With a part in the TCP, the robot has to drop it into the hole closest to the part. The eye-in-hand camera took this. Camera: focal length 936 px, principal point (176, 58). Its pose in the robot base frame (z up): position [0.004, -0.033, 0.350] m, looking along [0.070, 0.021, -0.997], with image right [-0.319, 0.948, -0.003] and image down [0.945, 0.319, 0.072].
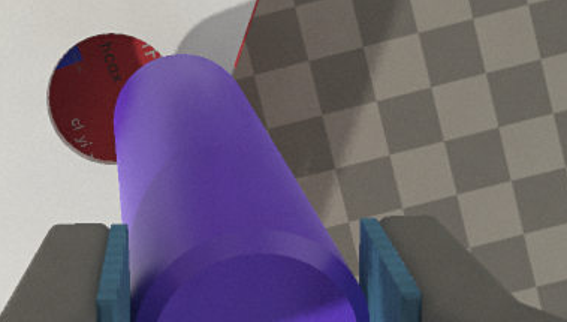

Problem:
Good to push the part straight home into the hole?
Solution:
Not yet. Swing the part's rear end 5° left and 9° toward the top of the picture, pivoting on its leading end. Shift the part 16 mm left and 2 mm toward the top of the picture. Then guide it straight in.
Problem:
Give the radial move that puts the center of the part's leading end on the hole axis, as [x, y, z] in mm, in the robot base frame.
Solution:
[3.3, -15.3, 0.0]
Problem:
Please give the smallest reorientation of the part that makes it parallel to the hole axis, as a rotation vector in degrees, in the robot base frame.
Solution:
[8, -7, 0]
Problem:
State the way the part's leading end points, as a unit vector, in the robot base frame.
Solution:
[-0.11, -0.13, -0.98]
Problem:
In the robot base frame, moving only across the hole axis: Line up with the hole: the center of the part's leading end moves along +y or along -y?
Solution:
-y
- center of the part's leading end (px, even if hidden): (179, 116)
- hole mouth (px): (112, 99)
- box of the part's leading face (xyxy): [123, 61, 235, 170]
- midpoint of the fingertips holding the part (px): (244, 294)
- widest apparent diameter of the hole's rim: 132 px
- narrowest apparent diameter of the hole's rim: 130 px
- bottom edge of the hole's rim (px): (112, 164)
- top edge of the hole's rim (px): (112, 33)
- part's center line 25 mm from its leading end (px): (192, 154)
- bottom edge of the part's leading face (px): (179, 170)
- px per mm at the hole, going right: 4.3
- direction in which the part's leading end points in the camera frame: [-0.09, -0.22, 0.97]
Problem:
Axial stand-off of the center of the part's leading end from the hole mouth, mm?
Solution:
Unclear when looking along the axis: about 0 to 22 mm. A side view would help.
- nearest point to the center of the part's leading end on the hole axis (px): (107, 108)
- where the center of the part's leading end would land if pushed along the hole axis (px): (179, 107)
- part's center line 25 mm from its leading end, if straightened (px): (179, 134)
